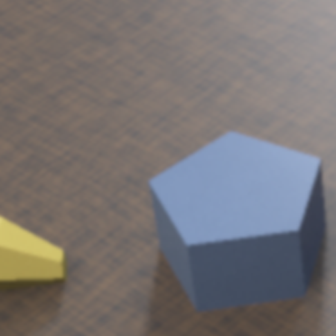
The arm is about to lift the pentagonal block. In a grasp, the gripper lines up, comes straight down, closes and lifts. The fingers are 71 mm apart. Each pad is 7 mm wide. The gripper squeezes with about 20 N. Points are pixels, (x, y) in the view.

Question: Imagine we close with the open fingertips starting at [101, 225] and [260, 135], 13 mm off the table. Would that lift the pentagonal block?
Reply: No.
